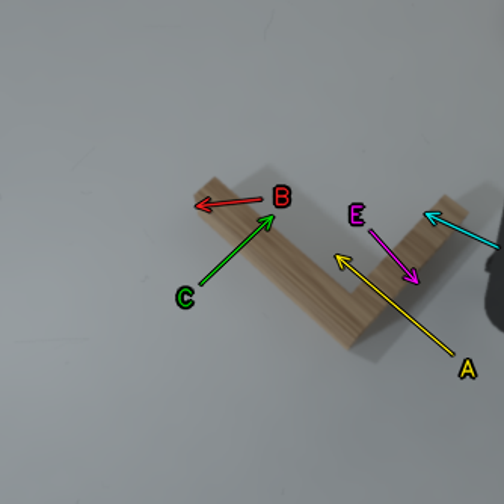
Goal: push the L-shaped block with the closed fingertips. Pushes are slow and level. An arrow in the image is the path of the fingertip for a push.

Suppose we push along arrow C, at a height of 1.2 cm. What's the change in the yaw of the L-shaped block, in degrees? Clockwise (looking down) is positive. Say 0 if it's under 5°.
23
